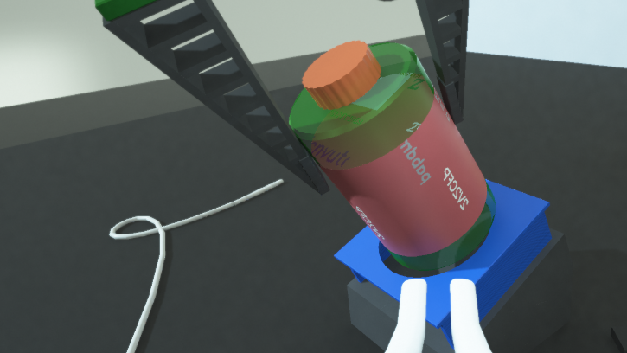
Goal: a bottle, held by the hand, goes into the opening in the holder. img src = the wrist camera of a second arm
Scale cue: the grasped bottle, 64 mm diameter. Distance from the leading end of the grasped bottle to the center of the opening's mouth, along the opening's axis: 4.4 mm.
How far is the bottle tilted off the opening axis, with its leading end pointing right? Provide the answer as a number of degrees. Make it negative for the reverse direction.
7

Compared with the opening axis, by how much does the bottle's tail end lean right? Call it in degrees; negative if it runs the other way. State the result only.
-7

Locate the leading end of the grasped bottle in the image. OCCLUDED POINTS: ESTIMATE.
(442,222)

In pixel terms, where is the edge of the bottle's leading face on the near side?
(460,259)

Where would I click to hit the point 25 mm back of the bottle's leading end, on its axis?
(422,192)

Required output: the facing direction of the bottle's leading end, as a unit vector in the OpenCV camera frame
[0.42, 0.69, 0.59]

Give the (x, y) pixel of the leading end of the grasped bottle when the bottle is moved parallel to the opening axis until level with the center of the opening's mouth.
(444,227)

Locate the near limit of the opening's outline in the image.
(451,269)

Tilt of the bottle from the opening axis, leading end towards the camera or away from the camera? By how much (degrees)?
3° away

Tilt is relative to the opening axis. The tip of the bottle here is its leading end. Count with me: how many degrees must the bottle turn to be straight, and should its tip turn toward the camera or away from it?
3 degrees, toward the camera.

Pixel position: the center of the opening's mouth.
(433,229)

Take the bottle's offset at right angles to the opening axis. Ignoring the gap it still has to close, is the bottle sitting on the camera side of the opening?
Yes

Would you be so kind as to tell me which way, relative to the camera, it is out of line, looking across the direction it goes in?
Toward the camera
